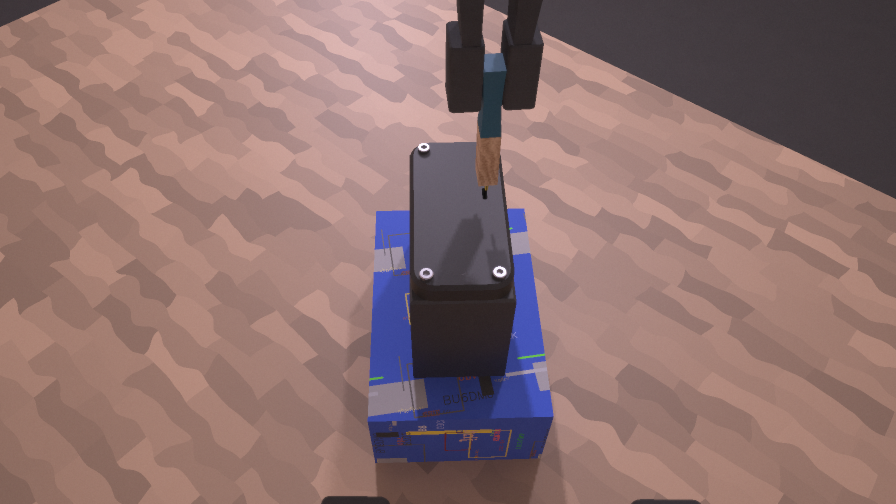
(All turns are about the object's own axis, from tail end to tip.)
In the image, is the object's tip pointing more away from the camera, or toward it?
away
